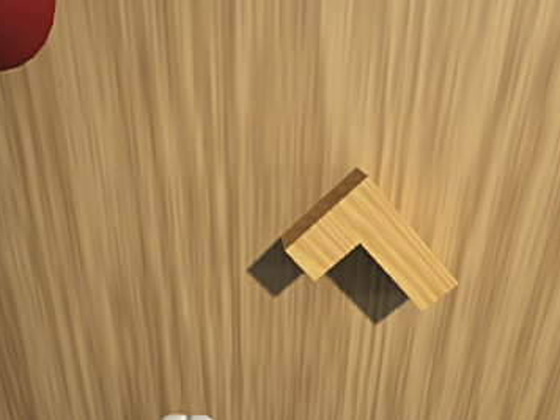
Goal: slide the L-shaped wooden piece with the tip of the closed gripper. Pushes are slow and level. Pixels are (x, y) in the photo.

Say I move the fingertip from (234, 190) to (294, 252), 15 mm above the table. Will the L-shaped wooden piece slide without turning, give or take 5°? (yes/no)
no
